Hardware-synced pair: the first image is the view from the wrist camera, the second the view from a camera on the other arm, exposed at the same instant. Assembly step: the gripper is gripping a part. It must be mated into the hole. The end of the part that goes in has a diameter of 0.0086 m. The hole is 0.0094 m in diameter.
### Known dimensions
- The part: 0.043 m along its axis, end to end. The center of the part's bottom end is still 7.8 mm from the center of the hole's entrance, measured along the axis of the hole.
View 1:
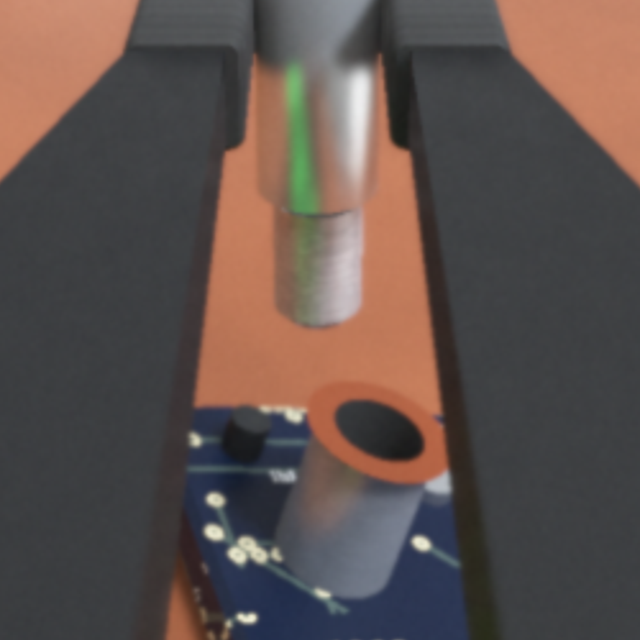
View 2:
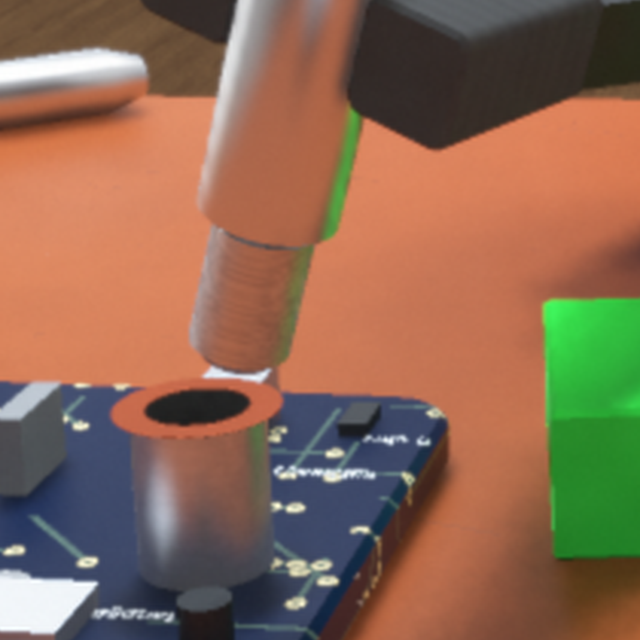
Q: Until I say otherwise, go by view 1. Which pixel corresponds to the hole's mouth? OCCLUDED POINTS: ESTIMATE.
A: (379, 430)
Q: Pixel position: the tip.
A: (317, 312)
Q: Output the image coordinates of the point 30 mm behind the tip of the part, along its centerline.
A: (317, 29)
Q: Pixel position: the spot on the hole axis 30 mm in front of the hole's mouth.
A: (481, 164)
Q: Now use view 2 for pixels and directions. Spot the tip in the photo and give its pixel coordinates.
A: (236, 356)
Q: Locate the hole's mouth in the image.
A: (197, 407)
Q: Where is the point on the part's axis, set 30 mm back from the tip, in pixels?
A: (307, 35)
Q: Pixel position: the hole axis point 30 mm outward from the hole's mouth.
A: (176, 80)
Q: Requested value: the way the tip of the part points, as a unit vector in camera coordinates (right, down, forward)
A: [-0.27, 0.89, 0.36]
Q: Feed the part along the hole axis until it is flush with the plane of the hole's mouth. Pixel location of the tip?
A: (241, 442)
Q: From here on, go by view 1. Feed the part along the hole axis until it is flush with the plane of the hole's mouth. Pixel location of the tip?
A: (293, 377)
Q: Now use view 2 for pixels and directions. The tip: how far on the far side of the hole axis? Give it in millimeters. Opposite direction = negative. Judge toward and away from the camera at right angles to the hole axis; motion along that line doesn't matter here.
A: -9.4
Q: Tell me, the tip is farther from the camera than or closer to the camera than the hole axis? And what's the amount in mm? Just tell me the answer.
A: Closer, 9.4 mm
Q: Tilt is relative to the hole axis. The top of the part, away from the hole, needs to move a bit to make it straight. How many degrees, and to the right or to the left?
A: 13.4° to the left
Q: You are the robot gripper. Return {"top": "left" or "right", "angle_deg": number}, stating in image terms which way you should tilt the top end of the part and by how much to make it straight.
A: {"top": "left", "angle_deg": 13.4}
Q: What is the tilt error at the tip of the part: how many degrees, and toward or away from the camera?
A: 11.6° away from the camera
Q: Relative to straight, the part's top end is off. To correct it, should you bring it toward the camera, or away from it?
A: away
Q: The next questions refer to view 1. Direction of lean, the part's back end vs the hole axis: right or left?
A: Left
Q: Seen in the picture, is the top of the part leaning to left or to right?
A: left
